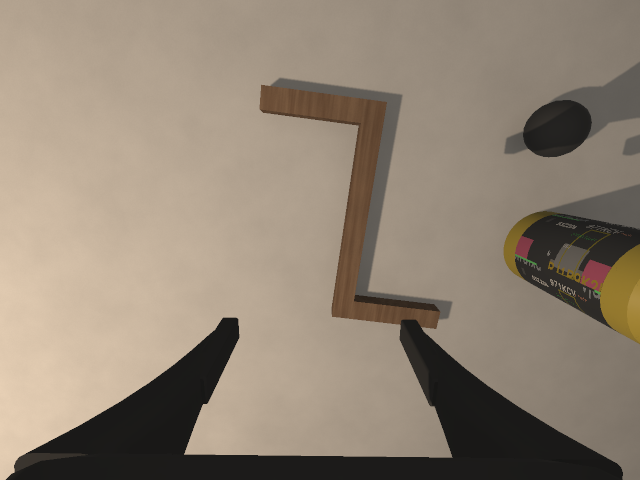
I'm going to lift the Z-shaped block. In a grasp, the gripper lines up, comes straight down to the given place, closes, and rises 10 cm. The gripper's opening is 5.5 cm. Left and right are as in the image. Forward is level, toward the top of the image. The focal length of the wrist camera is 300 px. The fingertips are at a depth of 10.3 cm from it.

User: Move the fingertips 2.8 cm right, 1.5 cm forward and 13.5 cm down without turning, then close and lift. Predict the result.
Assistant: It's held firmly, and lifts cleanly.
